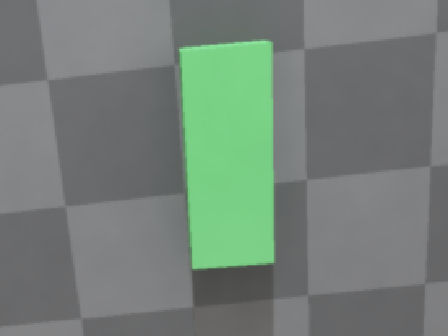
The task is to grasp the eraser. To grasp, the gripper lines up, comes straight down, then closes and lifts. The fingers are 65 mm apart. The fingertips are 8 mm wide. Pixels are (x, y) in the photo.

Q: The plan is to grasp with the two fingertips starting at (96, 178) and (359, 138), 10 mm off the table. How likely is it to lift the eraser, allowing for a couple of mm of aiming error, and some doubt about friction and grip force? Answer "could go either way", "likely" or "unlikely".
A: could go either way
